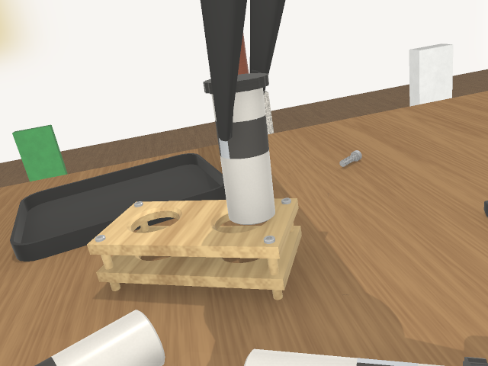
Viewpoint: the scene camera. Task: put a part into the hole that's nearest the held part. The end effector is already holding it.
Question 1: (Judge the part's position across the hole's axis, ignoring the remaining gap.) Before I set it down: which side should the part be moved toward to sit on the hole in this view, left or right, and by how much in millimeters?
Left, 6.8 millimeters

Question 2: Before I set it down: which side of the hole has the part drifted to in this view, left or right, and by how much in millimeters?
Right, 6.8 millimeters

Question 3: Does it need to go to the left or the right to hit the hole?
left

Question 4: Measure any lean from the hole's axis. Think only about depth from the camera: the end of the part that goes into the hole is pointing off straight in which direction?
Toward the camera

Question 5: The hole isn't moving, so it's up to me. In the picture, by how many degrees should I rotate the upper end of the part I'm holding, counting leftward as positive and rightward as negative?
2.3°

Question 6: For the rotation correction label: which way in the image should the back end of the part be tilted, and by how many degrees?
Left, 2.3°
